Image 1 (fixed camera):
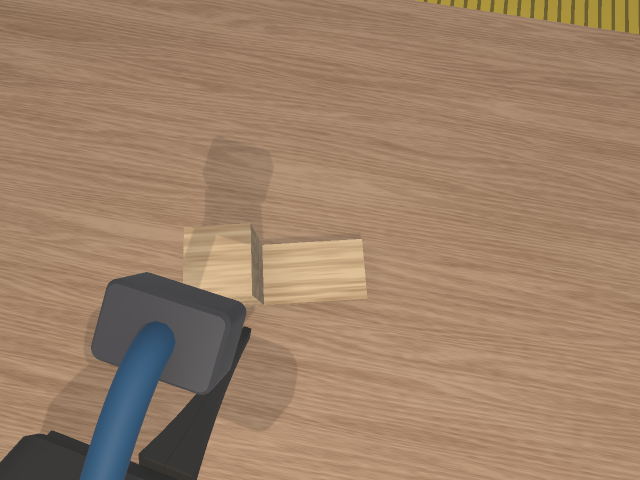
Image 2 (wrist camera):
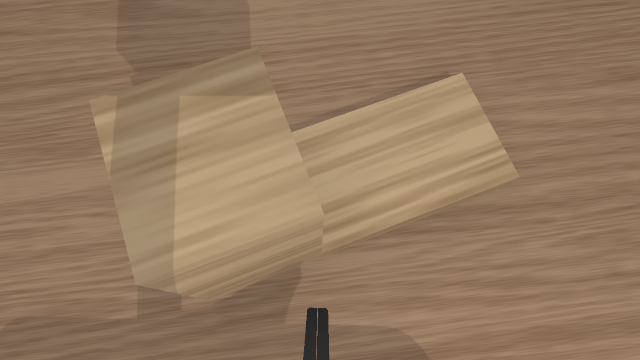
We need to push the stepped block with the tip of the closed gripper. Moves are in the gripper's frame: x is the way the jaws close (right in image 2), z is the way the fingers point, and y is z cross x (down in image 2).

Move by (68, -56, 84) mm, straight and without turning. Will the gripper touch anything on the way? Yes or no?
No

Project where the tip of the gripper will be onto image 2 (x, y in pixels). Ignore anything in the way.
(494, 61)

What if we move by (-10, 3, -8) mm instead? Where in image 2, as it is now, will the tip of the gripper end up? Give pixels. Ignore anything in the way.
(282, 345)
